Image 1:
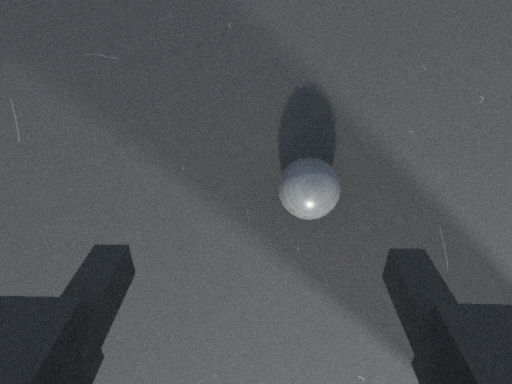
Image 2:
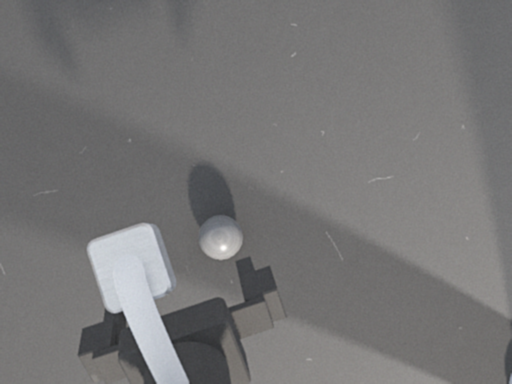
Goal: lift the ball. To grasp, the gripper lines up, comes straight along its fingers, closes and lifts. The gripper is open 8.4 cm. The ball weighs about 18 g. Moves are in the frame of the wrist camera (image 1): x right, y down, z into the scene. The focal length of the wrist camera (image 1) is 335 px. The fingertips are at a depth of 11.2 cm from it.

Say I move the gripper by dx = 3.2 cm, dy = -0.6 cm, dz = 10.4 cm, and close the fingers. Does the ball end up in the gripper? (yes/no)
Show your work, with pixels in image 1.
Open fingertips: (242, 217) and (373, 218)
Their height above the table: 1.5 cm
Way in: clear.
The fingers overlap it by 0.9 cm from their tips.
They meet a corner or a slope.
That's too steep for friction to hold.
Answer: no

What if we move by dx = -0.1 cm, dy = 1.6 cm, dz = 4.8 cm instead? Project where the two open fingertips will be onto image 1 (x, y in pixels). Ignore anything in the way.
(167, 271) and (343, 274)

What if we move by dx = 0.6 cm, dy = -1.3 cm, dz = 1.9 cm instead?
(167, 214) and (382, 217)

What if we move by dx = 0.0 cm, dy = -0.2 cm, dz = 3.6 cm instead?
(162, 237) and (353, 239)

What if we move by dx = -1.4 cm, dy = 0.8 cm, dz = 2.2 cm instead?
(119, 268) and (329, 271)

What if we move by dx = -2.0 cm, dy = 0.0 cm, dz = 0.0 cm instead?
(72, 259) and (323, 263)
